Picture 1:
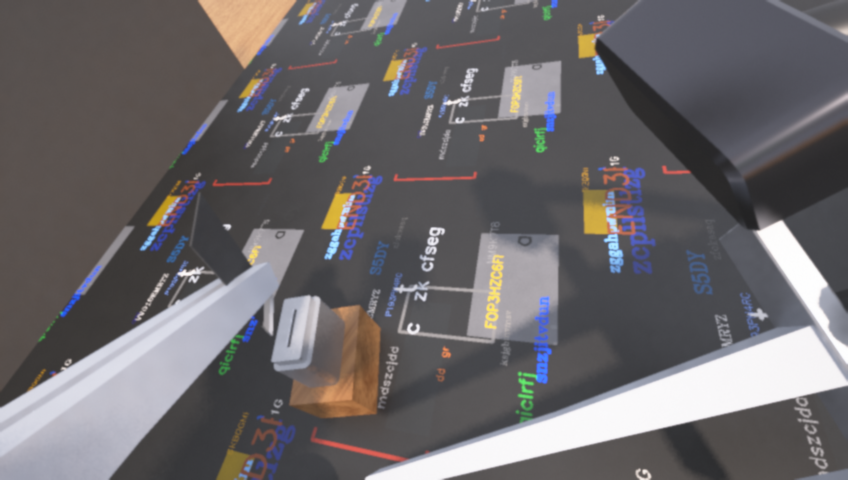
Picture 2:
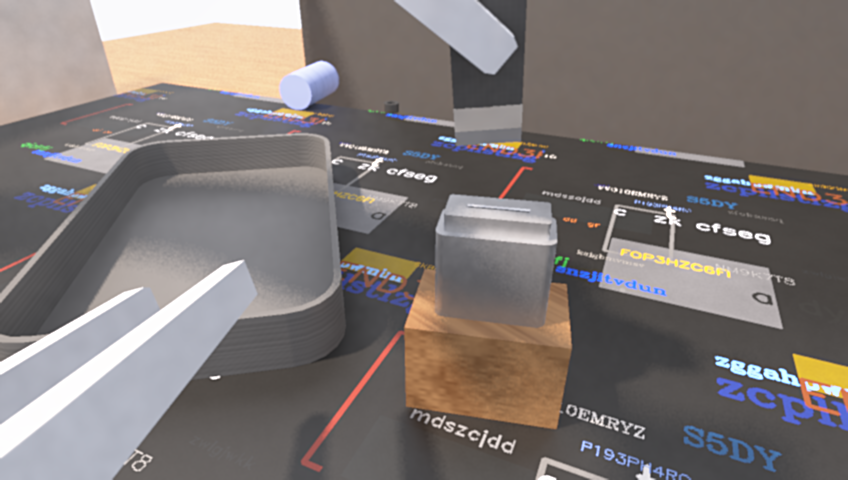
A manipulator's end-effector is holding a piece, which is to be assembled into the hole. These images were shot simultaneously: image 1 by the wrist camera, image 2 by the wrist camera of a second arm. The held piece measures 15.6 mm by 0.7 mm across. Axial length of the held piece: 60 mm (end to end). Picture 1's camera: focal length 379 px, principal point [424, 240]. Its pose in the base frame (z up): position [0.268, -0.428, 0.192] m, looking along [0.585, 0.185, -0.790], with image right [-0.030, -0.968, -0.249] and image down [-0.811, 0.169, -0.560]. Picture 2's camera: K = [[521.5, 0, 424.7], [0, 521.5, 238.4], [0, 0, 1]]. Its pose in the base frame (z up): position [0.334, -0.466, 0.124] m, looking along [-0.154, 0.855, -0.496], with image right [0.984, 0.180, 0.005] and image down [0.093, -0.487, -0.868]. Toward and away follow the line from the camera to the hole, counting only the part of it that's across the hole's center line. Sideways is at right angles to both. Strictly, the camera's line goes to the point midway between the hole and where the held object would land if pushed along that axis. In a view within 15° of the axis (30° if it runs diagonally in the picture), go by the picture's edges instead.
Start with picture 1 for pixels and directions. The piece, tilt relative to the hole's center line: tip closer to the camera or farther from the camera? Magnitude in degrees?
farther, 15°
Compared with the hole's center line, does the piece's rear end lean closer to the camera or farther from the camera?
closer
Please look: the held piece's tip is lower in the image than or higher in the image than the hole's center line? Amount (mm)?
lower, 0.6 mm
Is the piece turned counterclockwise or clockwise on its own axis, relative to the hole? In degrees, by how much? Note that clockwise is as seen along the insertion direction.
counterclockwise, 9°
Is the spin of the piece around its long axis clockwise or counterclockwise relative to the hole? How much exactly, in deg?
counterclockwise, 9°
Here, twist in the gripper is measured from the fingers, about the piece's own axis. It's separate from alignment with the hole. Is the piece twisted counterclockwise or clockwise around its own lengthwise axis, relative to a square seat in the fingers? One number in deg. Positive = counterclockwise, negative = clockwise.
+2
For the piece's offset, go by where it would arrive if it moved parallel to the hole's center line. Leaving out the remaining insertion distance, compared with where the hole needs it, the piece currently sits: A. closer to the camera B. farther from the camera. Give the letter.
A
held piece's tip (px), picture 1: [272, 315]
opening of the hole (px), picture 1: [291, 327]
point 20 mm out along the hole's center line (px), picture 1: [263, 306]
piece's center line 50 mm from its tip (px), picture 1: [213, 240]
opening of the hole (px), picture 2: [498, 208]
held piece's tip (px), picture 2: [488, 143]
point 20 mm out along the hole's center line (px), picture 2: [504, 135]
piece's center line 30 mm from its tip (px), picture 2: [486, 18]
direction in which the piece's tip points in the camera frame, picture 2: [0.09, 0.70, 0.71]
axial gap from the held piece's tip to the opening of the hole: 19.2 mm
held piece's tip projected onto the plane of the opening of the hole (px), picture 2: [483, 214]
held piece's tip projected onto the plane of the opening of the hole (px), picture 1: [299, 334]
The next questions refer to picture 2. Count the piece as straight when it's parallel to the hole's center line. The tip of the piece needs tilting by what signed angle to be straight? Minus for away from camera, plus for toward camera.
+16°
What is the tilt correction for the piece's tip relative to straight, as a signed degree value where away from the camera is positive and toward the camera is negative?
-16°
